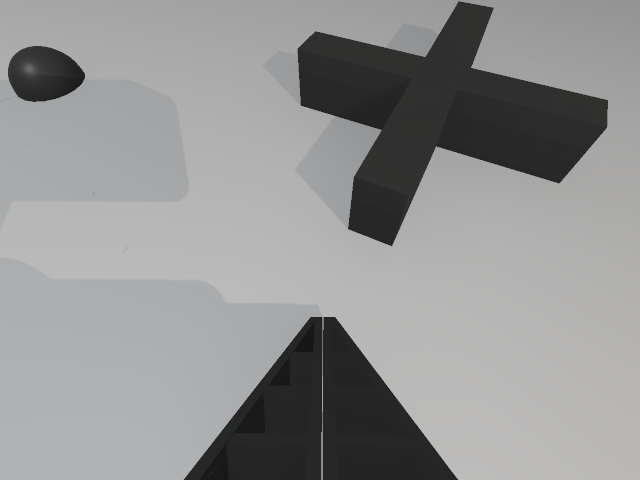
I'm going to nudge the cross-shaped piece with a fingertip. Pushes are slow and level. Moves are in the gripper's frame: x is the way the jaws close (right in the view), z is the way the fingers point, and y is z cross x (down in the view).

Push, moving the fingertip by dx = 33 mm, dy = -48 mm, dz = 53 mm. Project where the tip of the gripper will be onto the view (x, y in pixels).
[398, 172]

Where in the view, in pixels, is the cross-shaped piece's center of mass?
[430, 103]

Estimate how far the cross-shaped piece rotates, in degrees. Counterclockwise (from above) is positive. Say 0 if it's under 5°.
0
